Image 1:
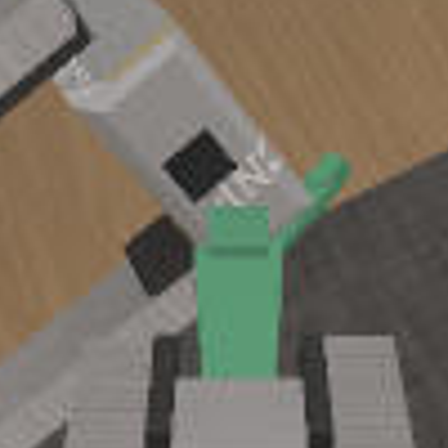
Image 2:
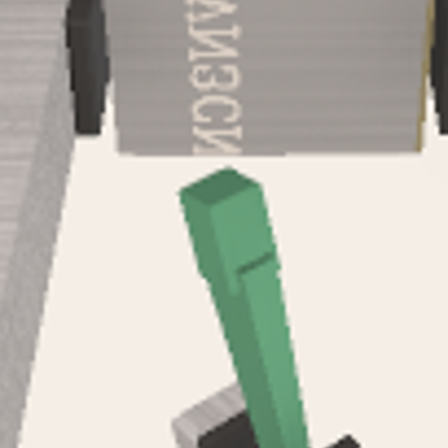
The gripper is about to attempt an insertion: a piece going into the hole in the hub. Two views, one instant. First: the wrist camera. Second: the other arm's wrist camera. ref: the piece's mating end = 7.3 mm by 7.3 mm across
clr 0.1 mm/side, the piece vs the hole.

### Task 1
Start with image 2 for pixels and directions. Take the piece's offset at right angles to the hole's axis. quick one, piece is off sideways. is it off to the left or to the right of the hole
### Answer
to the left

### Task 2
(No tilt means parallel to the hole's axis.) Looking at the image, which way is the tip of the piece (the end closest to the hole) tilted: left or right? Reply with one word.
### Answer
left

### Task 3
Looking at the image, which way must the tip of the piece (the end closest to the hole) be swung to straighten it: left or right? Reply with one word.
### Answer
right

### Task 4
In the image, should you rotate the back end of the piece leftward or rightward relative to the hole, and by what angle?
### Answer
Leftward, 11.1°

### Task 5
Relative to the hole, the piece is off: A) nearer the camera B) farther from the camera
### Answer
A

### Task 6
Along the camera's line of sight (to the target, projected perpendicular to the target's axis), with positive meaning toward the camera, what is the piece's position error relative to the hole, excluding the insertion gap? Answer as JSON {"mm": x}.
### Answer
{"mm": 1.3}

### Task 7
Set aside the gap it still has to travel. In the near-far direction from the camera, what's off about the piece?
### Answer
It's too near the camera.

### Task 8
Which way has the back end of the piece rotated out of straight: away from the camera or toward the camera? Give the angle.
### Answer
Toward the camera, 15.6°

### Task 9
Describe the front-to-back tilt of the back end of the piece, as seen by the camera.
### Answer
Leaning toward the camera

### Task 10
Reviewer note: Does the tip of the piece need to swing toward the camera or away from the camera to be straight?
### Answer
The tip needs to swing 15.6° toward the camera.
